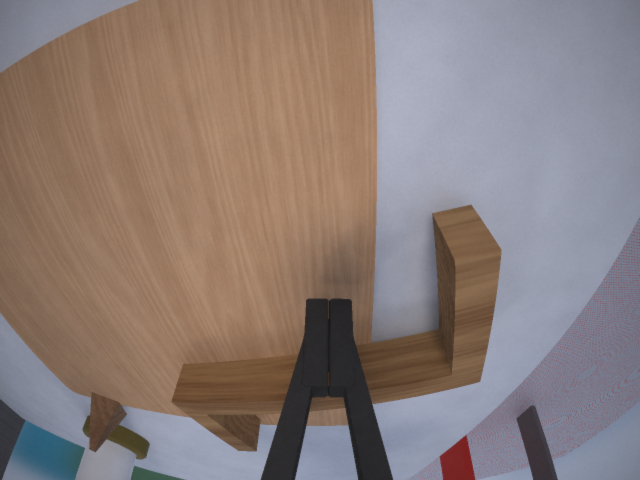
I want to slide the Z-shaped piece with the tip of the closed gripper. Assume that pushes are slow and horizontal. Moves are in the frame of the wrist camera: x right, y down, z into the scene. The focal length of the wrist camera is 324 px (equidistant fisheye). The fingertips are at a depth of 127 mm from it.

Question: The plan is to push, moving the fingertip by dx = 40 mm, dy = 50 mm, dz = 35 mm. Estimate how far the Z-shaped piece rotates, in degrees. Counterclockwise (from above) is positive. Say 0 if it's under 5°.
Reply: -17

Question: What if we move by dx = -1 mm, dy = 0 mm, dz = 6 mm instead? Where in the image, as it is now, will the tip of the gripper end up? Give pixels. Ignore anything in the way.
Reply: (325, 303)

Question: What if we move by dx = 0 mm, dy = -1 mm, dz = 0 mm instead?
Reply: (328, 305)

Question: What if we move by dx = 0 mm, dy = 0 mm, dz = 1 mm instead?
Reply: (328, 307)
